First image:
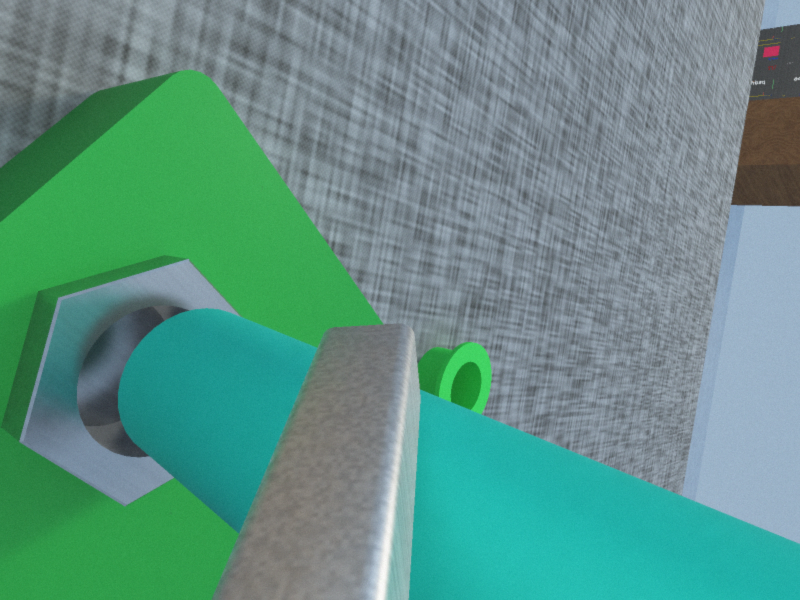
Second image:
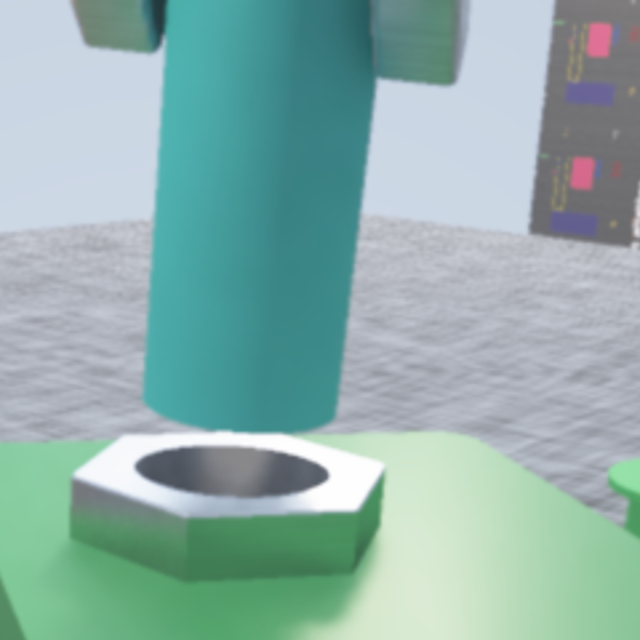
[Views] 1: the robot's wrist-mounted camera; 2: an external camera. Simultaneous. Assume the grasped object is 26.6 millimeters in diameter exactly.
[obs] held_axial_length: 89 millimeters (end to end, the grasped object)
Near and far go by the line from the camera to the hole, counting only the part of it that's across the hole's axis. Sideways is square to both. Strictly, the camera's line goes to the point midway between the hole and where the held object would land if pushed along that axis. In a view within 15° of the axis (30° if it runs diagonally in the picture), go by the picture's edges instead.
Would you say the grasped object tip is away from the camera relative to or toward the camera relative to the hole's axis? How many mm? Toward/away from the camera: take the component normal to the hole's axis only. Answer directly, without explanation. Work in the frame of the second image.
2.8 mm away

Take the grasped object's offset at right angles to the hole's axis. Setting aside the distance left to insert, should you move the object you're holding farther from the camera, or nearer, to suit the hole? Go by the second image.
Nearer

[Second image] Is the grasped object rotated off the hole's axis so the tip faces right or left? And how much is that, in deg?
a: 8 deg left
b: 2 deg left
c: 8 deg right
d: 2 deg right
b

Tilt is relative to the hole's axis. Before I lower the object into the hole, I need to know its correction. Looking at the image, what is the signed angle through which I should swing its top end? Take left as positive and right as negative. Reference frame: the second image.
2°

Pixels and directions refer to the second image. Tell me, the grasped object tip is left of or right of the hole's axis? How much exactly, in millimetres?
0.5 mm right

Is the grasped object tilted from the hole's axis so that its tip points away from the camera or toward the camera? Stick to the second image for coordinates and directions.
Away

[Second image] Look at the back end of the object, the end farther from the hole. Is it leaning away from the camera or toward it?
Toward it
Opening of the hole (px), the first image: [158, 381]
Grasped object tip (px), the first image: [198, 384]
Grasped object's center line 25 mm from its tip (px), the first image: [284, 436]
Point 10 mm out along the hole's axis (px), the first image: [188, 394]
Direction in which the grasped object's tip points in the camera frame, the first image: [-0.72, -0.20, 0.67]
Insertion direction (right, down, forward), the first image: [-0.76, -0.13, 0.64]
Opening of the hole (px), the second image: [232, 469]
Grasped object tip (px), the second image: [239, 403]
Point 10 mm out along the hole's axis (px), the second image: [236, 396]
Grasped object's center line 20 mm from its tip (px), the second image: [253, 255]
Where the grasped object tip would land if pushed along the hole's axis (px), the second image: [236, 464]
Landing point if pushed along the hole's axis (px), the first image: [173, 374]

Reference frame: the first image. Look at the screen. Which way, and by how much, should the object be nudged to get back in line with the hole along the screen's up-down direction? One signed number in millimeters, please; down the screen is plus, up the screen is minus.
+2.1 mm

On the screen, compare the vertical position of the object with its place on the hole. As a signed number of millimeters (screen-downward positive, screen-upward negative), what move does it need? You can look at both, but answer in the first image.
+2.1 mm
